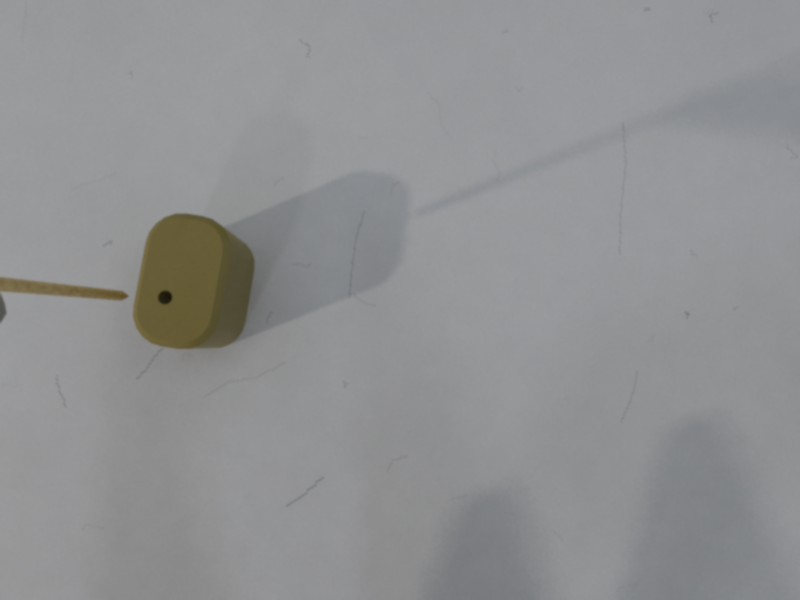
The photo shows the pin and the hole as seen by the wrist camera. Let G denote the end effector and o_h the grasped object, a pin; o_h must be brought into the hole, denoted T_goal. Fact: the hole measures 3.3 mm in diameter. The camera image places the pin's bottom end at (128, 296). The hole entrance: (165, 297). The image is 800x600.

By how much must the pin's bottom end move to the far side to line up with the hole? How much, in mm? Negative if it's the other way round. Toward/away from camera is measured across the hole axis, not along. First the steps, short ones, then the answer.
Leading end at (128, 296), hole at (165, 297)
Gap along the axis ≈ 9.7 mm
Pushed straight in, it lands at (147, 299)
Its miss has a component of 16.8 px to the far side
Scale that way ≈ 4.3 px/mm
Offset = 16.8 / 4.3 = 3.9 mm
=> -3.9

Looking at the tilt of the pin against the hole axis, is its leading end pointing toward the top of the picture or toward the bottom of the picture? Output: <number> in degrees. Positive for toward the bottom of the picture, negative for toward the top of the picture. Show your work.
Leading end at (128, 296)
30 mm back along its center line: (33, 287)
If it were straight, that would be at (42, 280)
The difference has a component of 8.8 px toward the bottom of the picture
At about 6.3 px/mm, that's 8.8 / 6.3 = 1.4 mm
Its back end leans asin(1.4 / 30) = 3° that way, so its leading end points toward the top of the picture
=> -3

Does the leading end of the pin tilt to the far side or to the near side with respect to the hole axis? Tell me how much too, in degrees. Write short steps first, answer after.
Leading end at (128, 296)
30 mm back along its center line: (33, 287)
If it were straight, that would be at (42, 280)
The difference has a component of 7.2 px to the far side
At about 6.26 px/mm, that's 7.2 / 6.26 = 1.2 mm
Its back end leans asin(1.2 / 30) = 2° that way, so its leading end points to the near side
=> Near side, 2 degrees

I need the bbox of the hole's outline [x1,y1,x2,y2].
[157, 290, 172, 304]

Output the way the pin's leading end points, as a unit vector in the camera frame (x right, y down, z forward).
[0.03, 0.06, 1.00]

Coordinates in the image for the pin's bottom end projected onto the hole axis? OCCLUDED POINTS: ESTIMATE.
(147, 293)

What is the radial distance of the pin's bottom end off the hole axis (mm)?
4.1 mm
